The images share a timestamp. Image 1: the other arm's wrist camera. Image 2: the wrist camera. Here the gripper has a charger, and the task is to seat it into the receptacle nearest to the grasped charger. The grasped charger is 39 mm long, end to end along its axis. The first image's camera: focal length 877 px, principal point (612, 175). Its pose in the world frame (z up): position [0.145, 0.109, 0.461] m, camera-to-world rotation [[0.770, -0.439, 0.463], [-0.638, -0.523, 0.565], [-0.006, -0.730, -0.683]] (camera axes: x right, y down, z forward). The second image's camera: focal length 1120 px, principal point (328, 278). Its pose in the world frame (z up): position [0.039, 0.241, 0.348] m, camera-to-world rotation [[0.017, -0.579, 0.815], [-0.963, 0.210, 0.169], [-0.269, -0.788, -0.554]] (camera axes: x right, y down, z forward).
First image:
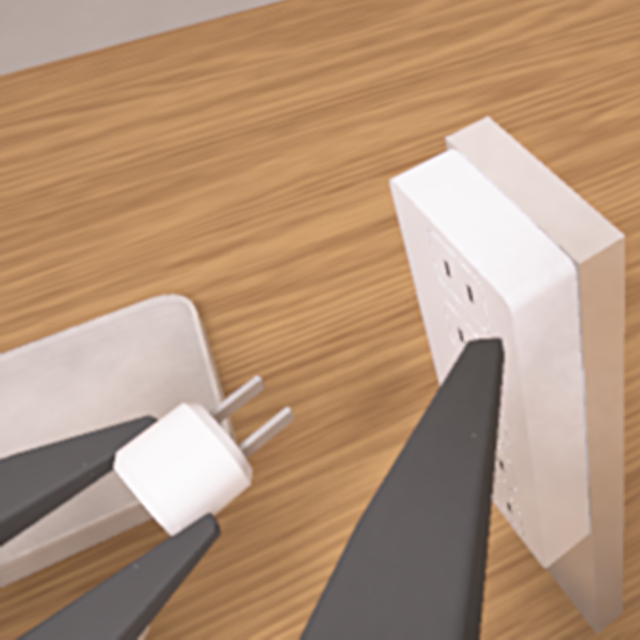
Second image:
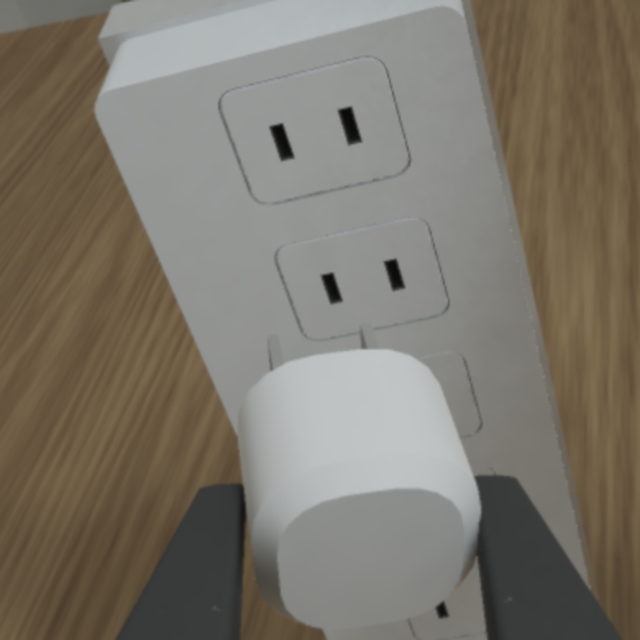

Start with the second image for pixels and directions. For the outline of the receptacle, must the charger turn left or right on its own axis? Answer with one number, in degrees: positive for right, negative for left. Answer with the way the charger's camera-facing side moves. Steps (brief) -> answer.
Across its leading end, its midline runs from (268, 352) to (370, 338)
Matched to the receptacle, that would run from (270, 361) to (369, 329)
So it's rolled about 13° right
Answer: -13

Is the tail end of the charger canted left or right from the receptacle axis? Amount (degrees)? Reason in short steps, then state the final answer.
Leading end at (319, 345)
30 mm back along its center line: (358, 504)
If it were straight, that would be at (313, 509)
The difference has a component of 44.1 px right
At about 8.68 px/mm, that's 44.1 / 8.68 = 5.1 mm
Its tail end leans asin(5.1 / 30) = 10° that way, so its leading end points left
Answer: 10° right

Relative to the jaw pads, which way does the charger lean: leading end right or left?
left

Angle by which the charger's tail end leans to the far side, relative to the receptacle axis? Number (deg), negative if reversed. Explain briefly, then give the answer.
If it were straight, the charger would be seen about 39° from end-on
It's seen about 39° from end-on
Its tail end leans 39 - 39 = 0°
Answer: 0

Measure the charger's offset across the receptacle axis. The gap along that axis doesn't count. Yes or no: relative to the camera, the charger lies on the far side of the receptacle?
Yes
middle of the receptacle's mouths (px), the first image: (458, 281)
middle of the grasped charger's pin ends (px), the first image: (276, 396)
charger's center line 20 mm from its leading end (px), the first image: (210, 449)
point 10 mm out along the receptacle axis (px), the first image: (429, 297)
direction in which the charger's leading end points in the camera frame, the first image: [0.65, -0.55, 0.53]
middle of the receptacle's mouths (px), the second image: (315, 134)
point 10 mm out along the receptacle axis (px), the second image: (314, 161)
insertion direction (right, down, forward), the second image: [0.02, -0.58, 0.81]
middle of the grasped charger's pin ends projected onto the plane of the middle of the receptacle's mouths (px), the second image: (327, 139)
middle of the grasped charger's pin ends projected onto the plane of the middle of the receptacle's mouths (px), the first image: (462, 287)

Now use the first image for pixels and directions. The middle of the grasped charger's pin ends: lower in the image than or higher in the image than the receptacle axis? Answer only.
lower

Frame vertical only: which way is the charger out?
Toward the bottom
